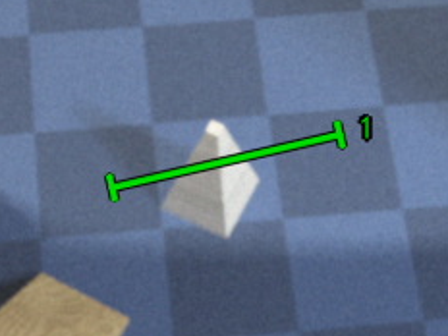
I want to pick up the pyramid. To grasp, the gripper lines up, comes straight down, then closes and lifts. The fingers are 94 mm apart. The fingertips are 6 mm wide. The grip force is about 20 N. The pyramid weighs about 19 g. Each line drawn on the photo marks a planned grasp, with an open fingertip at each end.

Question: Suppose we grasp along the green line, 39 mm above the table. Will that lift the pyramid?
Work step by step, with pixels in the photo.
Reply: Open fingertips: (111, 187) and (339, 134)
Way in: clear.
The fingers overlap it by 13 mm from their tips.
They meet a corner or a slope.
That's too steep for friction to hold.
Answer: No
